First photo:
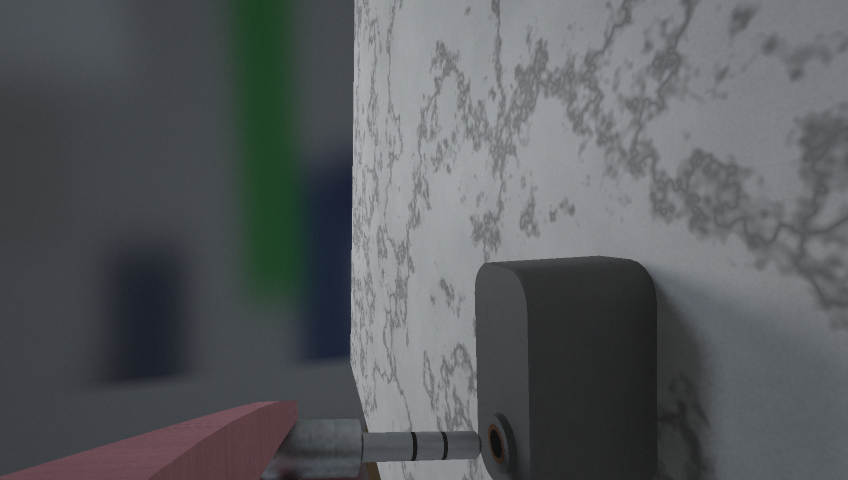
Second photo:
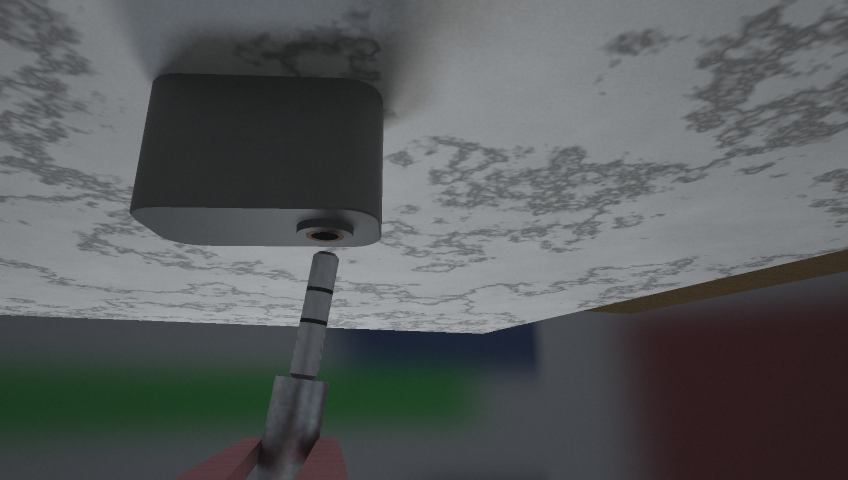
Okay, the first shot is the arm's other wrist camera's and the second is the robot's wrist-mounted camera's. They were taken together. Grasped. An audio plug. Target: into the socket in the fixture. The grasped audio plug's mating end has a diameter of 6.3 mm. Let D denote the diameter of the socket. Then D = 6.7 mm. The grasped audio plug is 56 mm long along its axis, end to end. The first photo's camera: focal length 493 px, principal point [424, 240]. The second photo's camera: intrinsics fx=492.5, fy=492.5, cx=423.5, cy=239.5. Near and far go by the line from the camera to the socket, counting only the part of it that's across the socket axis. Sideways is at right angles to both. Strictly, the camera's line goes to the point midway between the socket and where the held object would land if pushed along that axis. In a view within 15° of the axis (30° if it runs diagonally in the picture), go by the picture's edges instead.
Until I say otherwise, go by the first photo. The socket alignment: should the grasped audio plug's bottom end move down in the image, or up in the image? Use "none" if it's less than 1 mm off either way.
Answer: none
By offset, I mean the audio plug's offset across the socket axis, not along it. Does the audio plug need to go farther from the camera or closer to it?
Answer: Closer to the camera, by 1.9 mm.
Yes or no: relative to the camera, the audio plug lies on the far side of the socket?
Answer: Yes
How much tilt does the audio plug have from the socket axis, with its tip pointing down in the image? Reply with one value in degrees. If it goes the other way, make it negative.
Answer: +7
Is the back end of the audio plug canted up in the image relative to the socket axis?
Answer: yes
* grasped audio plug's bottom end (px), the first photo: [478, 444]
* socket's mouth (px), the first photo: [496, 443]
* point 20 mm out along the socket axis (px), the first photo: [417, 457]
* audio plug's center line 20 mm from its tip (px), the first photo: [399, 446]
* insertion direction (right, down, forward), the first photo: [0.96, -0.04, 0.29]
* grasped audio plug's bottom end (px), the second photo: [327, 253]
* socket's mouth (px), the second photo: [325, 236]
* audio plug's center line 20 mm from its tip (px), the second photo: [311, 335]
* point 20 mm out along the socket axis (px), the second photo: [320, 317]
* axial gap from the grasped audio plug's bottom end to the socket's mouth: 3.9 mm
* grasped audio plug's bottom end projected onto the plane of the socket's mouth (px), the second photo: [327, 238]
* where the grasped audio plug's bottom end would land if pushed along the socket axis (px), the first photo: [492, 442]
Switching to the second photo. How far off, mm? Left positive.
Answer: -0.7 mm
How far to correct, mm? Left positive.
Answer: 0.7 mm
